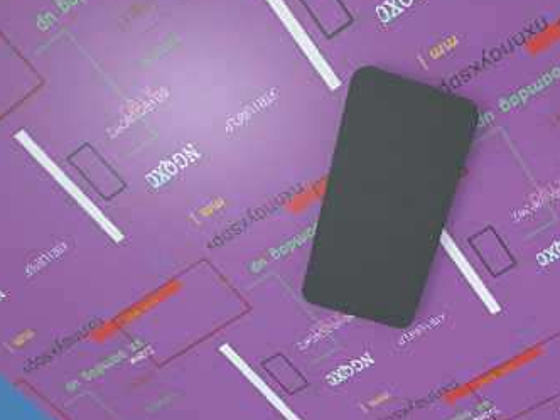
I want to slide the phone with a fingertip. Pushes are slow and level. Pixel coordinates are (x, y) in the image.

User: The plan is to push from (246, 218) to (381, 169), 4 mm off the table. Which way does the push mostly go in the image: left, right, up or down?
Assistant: right

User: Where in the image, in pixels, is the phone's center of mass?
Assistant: (386, 207)

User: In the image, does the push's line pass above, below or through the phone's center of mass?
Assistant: Above it

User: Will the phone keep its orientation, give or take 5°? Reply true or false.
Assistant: false
